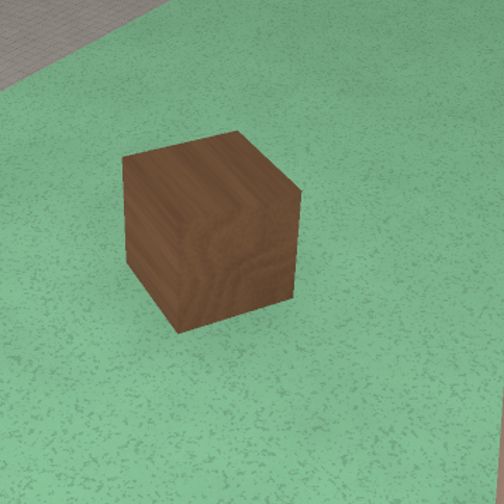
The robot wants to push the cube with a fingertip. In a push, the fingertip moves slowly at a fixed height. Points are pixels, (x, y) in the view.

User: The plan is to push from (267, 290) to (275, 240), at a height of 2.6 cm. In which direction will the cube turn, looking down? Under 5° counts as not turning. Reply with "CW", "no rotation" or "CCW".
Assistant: CCW
